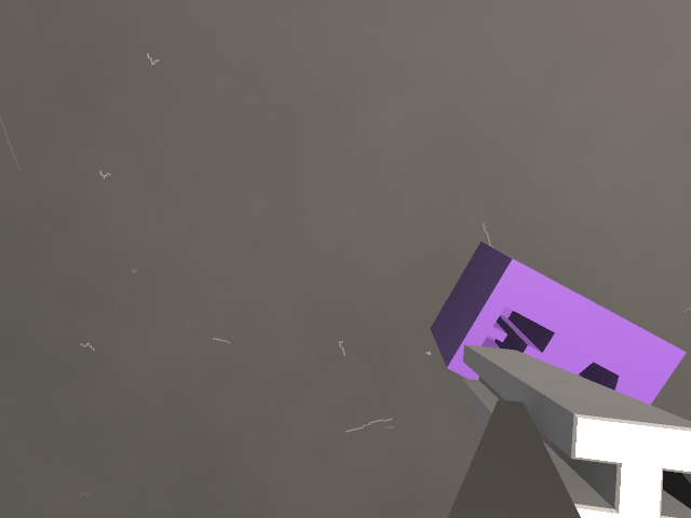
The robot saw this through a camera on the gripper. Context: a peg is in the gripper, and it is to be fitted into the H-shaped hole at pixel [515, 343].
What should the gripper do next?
Swing the peg's rear end 4 degrees right and 14 degrees down in the image, pivoting on its tip. Roll it 23 degrees clockwise, as seen from its rear end. Shift the peg 8.6 mm right and 7.8 mm up in the image. Then slide it straight in.

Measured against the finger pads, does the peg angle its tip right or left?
right
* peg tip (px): (487,372)
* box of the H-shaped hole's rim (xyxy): [479, 307, 551, 379]
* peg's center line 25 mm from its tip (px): (506,386)
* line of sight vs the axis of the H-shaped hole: 25 degrees
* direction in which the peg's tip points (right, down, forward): [0.10, 0.08, 0.99]
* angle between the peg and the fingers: 24 degrees
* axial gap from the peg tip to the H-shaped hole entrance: 3.5 mm
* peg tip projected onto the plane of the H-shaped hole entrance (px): (484,368)
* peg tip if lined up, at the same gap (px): (518,347)
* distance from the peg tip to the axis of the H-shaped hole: 11.6 mm
